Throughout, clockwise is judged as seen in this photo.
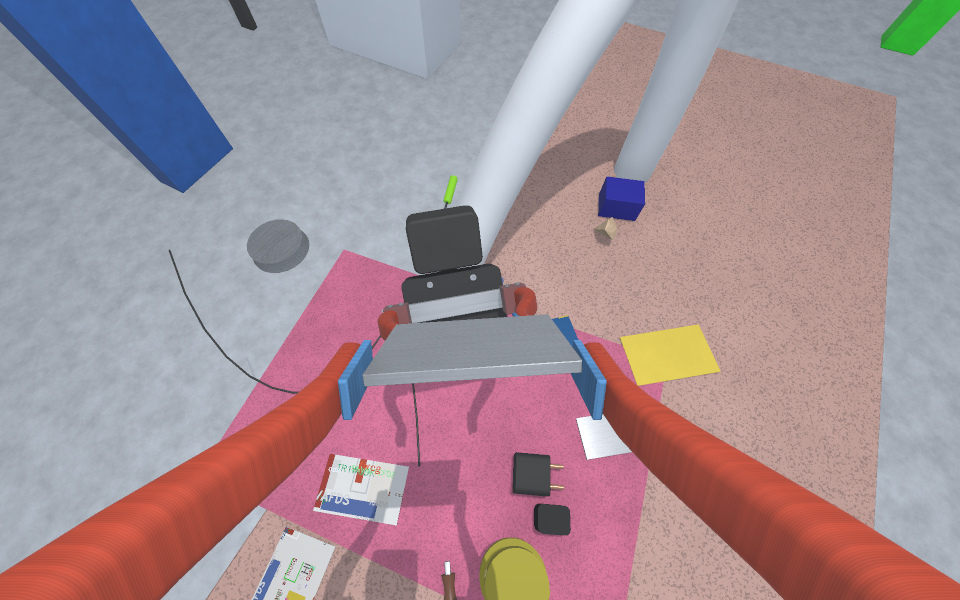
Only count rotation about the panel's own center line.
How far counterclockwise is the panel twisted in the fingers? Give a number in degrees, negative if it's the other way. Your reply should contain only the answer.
4

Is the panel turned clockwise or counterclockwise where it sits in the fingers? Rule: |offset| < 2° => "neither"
counterclockwise
